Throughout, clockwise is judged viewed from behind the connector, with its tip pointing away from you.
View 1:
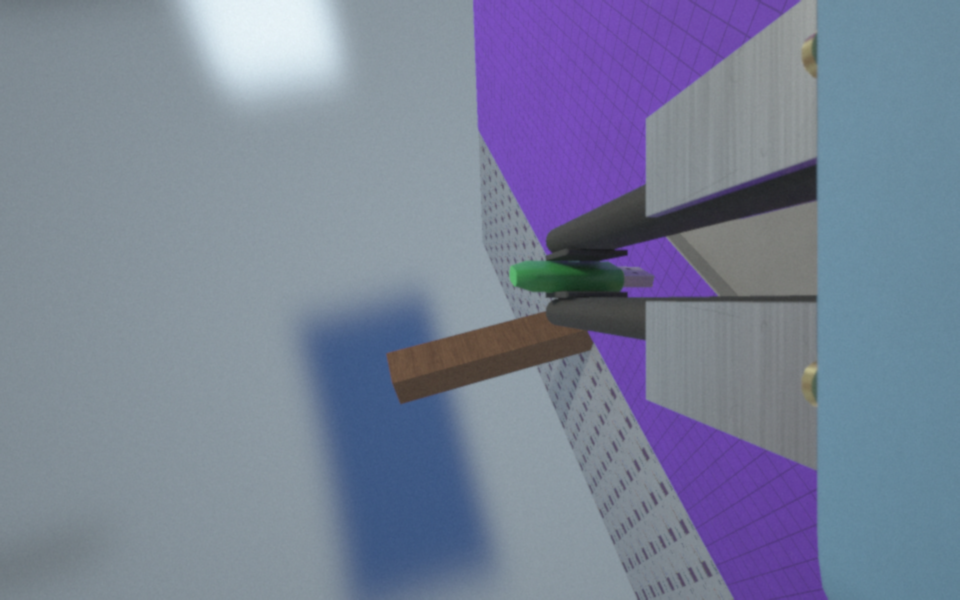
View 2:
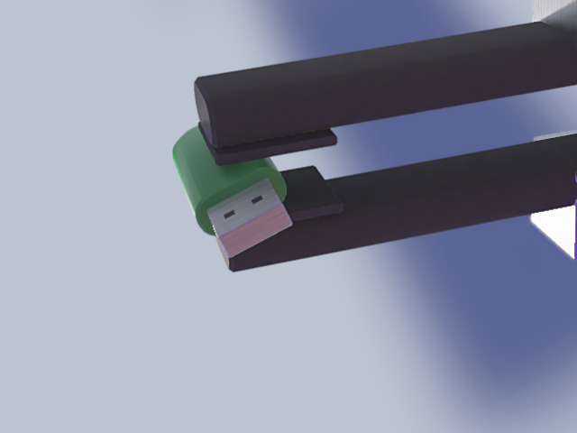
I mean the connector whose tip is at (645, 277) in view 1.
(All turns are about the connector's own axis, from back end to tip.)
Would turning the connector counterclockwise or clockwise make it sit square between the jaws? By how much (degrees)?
Counterclockwise, 19°
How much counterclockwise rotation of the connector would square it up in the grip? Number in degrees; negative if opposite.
19
